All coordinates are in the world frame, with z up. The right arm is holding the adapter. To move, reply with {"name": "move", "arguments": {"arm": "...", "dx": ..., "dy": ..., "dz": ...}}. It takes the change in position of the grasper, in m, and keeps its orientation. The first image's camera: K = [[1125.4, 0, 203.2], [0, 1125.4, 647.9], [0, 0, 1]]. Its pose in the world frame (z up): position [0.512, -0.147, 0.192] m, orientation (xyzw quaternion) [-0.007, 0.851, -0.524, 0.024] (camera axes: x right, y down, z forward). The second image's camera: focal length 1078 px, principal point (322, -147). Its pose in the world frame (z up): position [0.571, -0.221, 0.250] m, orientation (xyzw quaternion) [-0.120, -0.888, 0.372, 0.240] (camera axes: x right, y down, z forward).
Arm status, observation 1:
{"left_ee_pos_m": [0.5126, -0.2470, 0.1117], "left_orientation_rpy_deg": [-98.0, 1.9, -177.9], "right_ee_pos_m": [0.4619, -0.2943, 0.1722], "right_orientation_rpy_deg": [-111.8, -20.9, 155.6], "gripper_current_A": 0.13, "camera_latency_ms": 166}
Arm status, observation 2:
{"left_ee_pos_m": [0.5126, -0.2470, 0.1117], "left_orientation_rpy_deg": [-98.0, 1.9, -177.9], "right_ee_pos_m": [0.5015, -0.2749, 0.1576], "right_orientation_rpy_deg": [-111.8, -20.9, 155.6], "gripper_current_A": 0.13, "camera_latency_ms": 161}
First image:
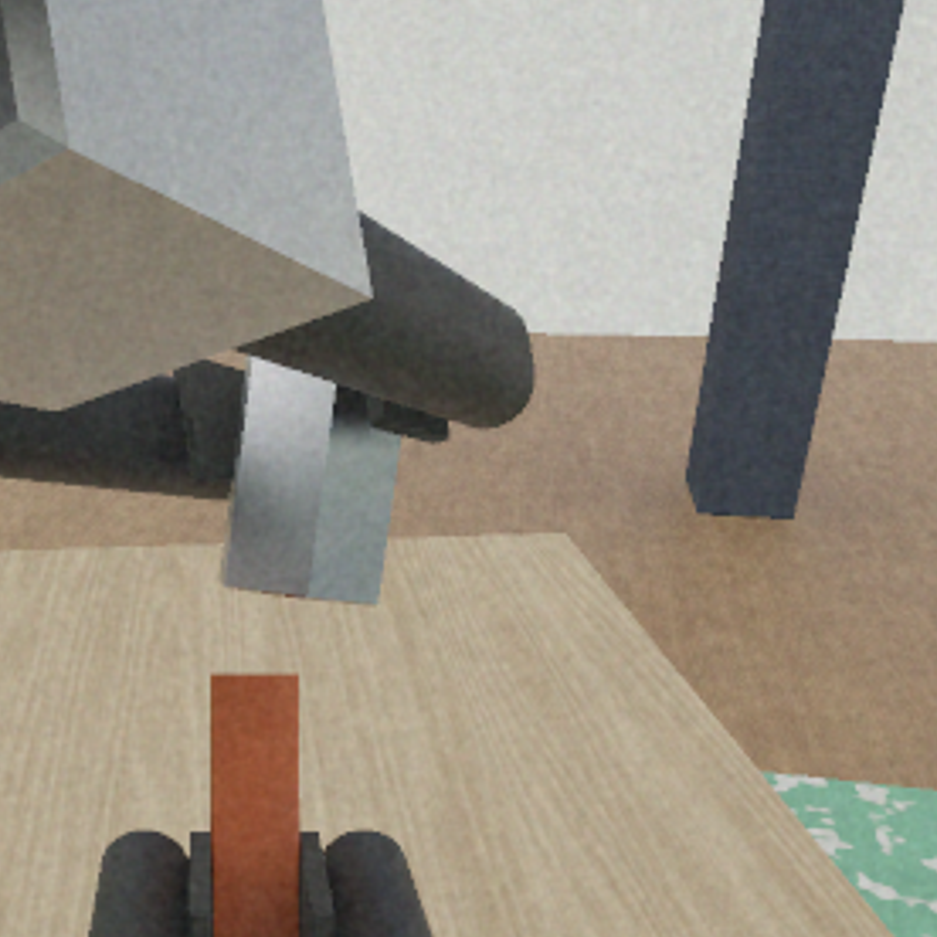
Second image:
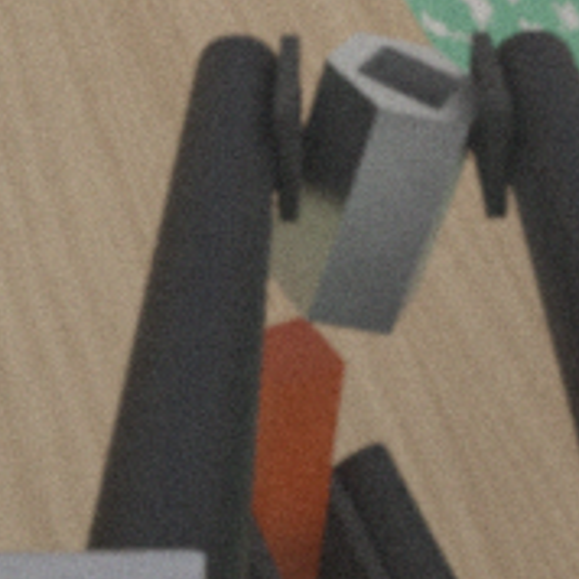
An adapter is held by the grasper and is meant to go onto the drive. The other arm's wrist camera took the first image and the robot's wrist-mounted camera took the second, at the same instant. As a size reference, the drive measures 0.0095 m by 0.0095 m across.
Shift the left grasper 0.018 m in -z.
{"name": "move", "arguments": {"arm": "left", "dx": 0.0000, "dy": 0.0000, "dz": -0.0180}}

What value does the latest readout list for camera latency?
161 ms
